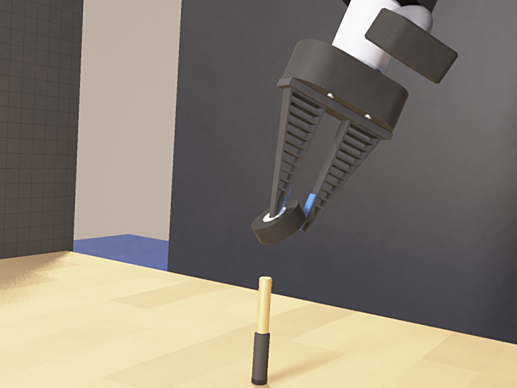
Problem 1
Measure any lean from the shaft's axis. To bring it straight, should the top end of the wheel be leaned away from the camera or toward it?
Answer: Lean it 15 degrees away from the camera.
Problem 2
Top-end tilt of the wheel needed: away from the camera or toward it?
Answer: The top end needs tilting 15° away from the camera.
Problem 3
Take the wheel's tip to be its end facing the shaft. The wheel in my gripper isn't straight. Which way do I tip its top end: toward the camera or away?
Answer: Away from the camera.
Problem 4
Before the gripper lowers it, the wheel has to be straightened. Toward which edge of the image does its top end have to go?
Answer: Right
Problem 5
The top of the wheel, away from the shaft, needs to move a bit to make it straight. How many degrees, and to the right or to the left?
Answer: 32° to the right
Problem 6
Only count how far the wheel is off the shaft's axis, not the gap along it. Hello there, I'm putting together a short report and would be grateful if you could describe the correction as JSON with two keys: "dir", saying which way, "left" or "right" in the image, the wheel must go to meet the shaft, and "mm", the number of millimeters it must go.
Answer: {"dir": "left", "mm": 10.4}
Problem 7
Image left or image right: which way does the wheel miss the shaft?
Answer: Image right
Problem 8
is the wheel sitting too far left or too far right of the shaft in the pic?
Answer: too far right
